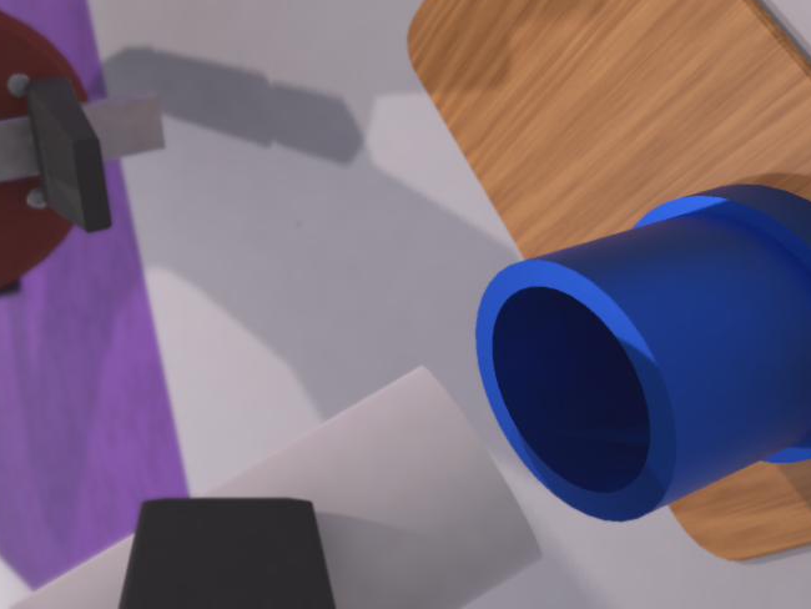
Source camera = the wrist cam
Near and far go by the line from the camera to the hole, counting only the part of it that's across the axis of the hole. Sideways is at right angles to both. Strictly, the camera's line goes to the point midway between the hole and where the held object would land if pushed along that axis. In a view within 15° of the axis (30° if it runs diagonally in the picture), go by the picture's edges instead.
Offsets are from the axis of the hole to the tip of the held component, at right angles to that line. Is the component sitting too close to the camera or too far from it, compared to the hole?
Too far
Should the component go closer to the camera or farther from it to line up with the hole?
Closer
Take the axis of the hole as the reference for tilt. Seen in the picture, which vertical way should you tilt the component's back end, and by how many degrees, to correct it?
Up, 8.6°
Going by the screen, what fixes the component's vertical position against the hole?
Bring it higher
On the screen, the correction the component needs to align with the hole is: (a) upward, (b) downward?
(a) upward
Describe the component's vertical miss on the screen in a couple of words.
Too far down
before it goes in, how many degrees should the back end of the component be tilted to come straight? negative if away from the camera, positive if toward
+25.8°
